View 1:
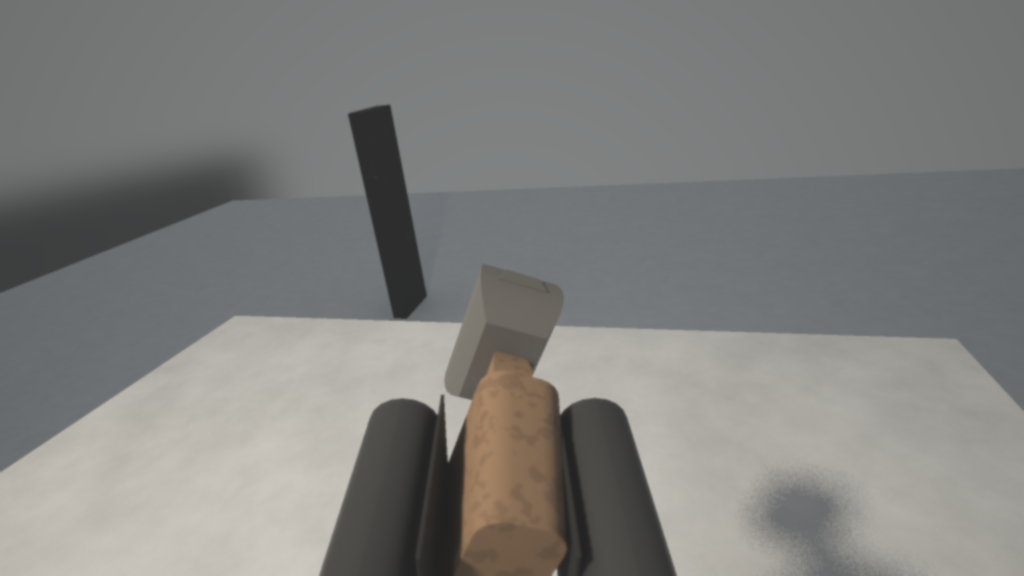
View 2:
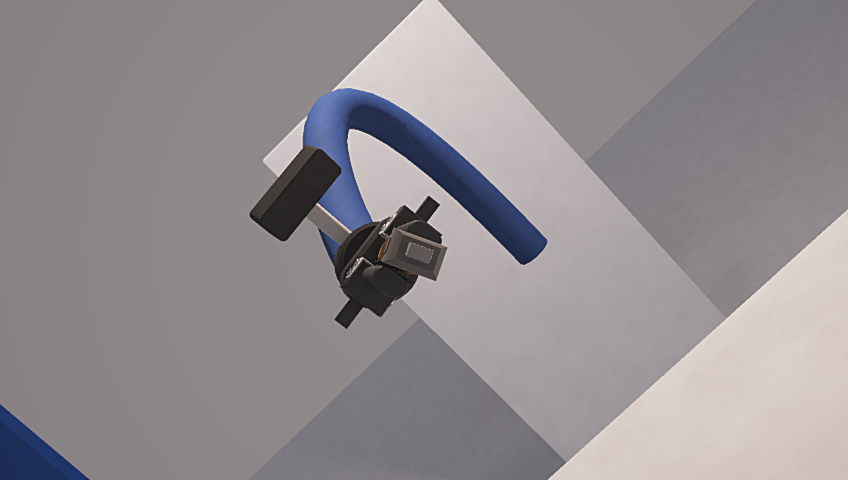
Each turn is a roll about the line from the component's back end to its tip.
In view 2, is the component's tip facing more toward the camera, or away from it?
Toward

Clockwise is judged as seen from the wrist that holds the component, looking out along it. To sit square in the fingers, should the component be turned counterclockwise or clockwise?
Counterclockwise

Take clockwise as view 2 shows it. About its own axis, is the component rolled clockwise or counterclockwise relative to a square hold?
Counterclockwise
